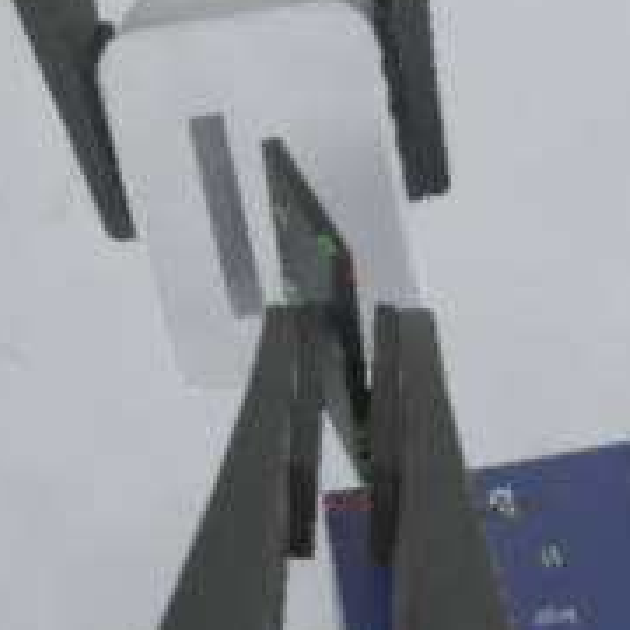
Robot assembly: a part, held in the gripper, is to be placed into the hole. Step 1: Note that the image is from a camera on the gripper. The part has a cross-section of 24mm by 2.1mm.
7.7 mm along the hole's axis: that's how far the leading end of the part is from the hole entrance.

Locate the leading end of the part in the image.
(284, 239)
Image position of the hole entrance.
(228, 219)
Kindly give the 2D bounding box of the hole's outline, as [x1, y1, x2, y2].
[186, 112, 268, 319]
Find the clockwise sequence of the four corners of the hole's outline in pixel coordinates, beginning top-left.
(186, 117), (222, 112), (268, 315), (233, 319)
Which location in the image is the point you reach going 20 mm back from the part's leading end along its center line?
(326, 317)
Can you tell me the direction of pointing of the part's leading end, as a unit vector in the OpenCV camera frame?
[-0.26, -0.23, 0.94]
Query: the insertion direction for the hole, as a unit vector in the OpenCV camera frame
[0.01, -0.28, 0.96]
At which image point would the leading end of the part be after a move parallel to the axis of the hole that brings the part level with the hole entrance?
(289, 209)
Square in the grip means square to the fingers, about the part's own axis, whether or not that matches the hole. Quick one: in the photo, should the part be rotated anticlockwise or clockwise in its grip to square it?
It should be rotated clockwise in its grip.
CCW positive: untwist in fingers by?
-9°
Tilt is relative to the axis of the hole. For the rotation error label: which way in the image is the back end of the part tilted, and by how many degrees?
Right, 15°
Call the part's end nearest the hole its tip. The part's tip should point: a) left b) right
b
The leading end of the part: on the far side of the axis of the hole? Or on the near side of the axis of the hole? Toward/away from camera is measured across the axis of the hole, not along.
near side
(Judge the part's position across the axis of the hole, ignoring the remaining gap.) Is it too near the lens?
Yes
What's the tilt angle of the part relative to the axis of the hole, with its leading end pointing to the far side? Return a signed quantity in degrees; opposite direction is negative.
+6
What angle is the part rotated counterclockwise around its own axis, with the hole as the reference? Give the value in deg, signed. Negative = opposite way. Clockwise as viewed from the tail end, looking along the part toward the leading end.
-3
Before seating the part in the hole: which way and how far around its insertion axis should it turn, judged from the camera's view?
counterclockwise 3°
